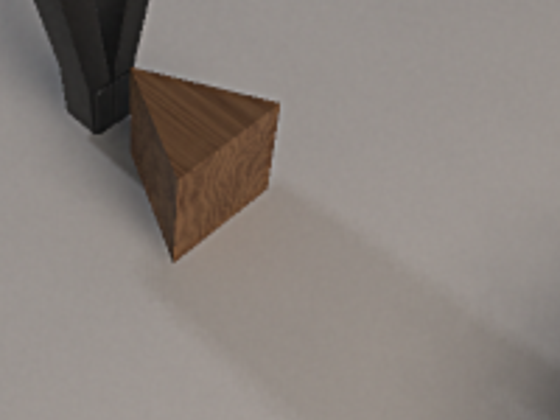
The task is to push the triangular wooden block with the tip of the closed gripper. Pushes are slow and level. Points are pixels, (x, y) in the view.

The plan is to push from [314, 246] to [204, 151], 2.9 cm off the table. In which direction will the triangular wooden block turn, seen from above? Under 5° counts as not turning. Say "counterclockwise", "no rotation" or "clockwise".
no rotation
